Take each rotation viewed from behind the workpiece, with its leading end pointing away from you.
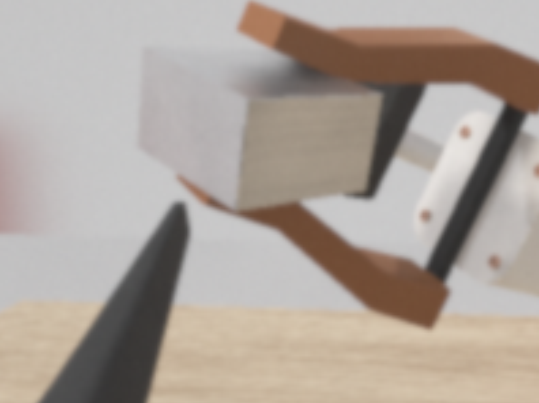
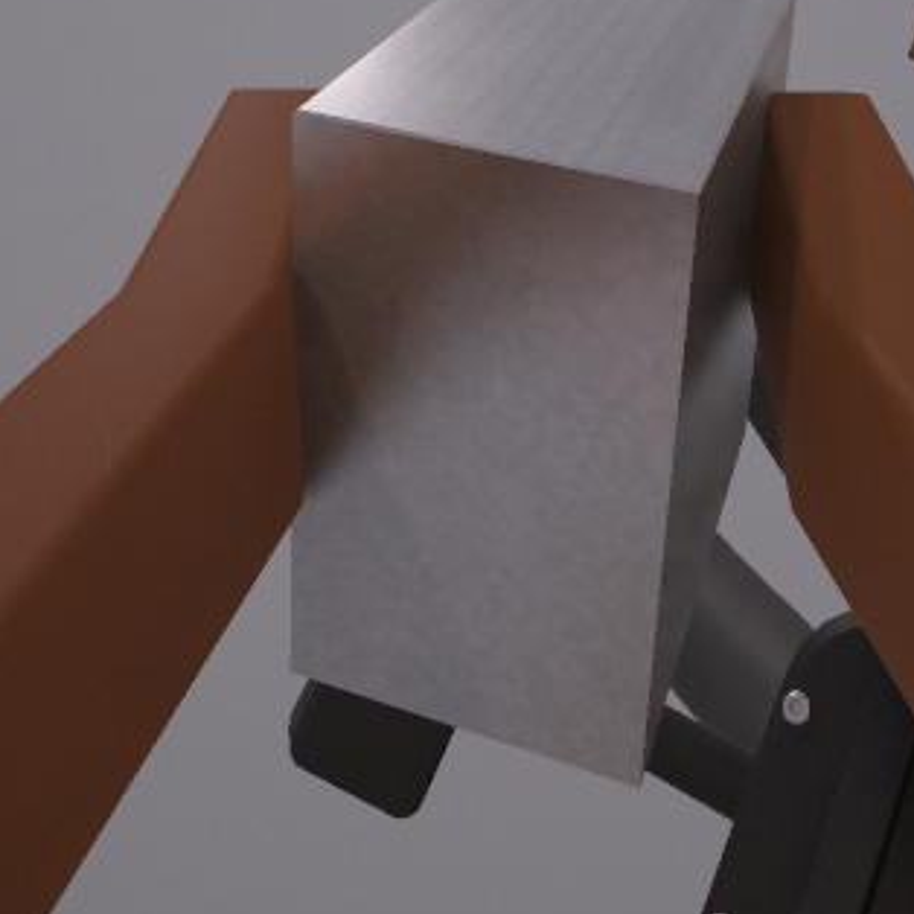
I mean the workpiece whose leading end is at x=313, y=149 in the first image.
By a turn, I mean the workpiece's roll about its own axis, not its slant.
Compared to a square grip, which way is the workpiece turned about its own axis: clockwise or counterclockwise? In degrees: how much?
Clockwise, 17.7 degrees
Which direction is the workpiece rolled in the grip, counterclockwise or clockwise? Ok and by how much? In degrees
Clockwise, 17.7 degrees
